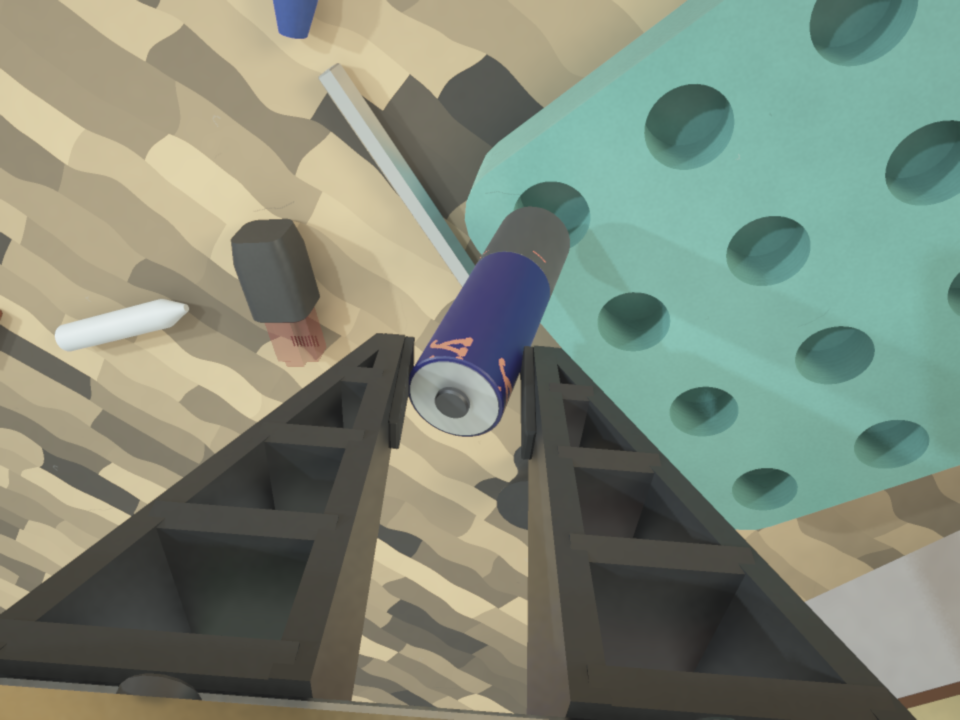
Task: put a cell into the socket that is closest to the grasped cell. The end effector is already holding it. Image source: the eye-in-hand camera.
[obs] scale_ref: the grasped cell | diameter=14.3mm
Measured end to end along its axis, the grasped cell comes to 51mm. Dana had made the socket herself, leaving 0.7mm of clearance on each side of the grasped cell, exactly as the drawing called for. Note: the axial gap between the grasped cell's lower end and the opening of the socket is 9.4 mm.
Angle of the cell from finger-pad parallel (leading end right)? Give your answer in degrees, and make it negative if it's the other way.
14
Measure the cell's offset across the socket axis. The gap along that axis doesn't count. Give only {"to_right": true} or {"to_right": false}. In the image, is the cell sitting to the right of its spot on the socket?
{"to_right": false}
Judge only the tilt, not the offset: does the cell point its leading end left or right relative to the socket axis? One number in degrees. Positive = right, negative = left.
8
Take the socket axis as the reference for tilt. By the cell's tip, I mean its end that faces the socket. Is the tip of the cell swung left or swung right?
It's swung right.
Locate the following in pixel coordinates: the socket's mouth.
(551, 217)
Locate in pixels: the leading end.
(534, 240)
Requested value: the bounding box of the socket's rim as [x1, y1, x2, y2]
[512, 181, 590, 252]
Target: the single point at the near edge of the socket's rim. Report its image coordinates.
(558, 181)
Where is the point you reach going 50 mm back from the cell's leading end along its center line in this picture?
(453, 399)
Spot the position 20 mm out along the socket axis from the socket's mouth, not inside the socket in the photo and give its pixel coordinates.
(542, 267)
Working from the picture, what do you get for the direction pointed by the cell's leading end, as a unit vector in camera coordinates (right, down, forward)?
[0.29, -0.58, 0.77]
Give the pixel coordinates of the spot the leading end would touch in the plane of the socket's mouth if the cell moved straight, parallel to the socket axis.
(538, 218)
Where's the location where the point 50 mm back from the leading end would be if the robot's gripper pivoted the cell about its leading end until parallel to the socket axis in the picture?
(499, 410)
